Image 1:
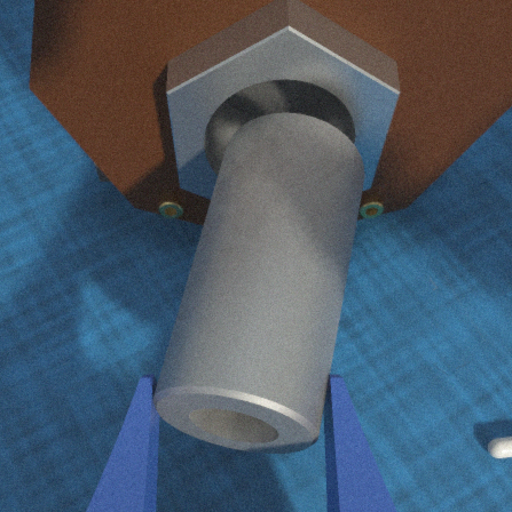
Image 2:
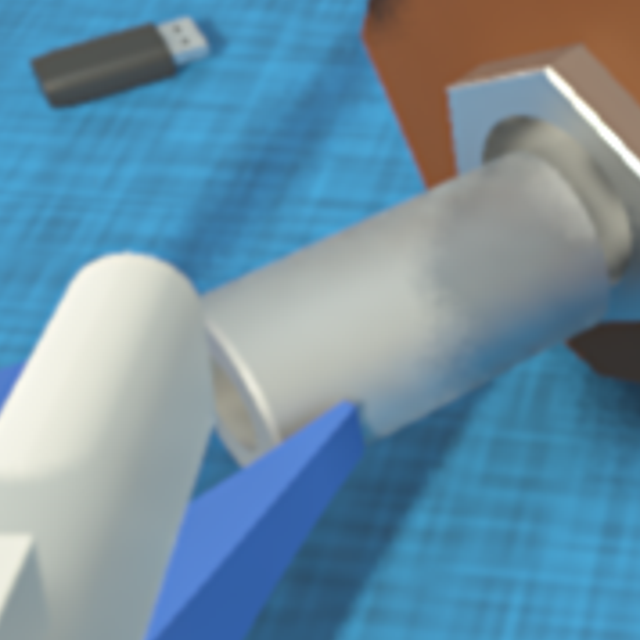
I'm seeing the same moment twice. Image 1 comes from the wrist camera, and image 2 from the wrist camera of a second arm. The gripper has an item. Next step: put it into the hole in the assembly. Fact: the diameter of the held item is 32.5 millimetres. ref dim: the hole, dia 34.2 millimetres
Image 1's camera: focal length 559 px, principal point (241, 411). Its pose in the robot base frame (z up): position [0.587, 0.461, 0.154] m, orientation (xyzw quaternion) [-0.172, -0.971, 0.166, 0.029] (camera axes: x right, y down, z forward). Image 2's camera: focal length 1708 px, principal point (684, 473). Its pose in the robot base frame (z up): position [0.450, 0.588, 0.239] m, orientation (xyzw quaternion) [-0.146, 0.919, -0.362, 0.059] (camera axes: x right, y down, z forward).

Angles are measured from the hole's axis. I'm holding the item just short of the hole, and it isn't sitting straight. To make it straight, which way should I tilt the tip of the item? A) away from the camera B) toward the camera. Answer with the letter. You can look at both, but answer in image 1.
B
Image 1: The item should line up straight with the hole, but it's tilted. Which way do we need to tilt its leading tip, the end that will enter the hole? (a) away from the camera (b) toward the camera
b
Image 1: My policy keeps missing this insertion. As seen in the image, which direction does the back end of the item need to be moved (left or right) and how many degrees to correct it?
Right, 12.1 degrees
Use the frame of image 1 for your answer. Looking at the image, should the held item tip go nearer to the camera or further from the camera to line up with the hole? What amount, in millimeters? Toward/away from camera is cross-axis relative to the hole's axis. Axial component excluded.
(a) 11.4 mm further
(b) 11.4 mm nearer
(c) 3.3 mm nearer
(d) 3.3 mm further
c
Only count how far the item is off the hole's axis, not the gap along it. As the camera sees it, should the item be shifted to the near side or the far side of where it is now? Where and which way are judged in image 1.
the near side
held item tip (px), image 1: (293, 173)
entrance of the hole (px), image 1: (279, 146)
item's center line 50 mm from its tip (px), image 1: (247, 366)
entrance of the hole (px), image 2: (555, 204)
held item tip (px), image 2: (551, 240)
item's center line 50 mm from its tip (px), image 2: (299, 365)
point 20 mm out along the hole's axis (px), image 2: (476, 263)
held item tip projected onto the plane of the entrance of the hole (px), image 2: (570, 225)
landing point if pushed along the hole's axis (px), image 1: (292, 156)
